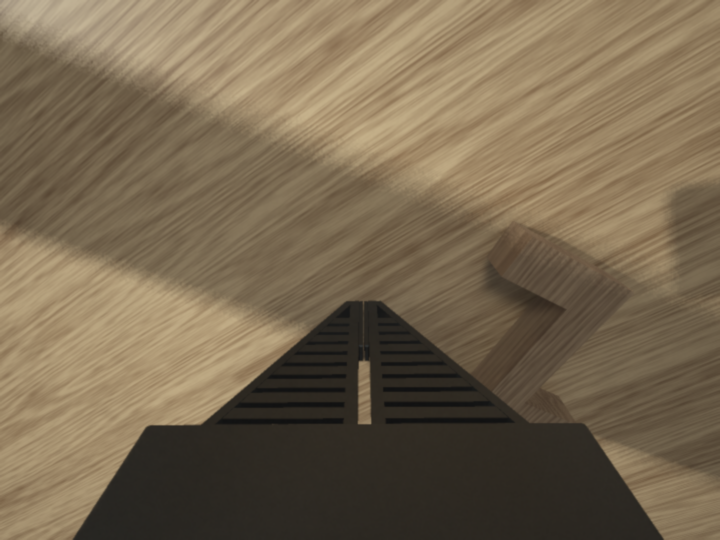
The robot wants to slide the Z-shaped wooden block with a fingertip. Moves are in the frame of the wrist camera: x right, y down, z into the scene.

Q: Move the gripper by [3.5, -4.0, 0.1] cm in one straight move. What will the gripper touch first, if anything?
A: The table

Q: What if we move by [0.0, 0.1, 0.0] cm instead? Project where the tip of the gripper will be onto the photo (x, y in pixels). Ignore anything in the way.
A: [363, 309]

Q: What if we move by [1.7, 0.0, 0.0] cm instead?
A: [409, 307]

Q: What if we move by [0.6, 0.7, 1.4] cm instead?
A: [378, 320]
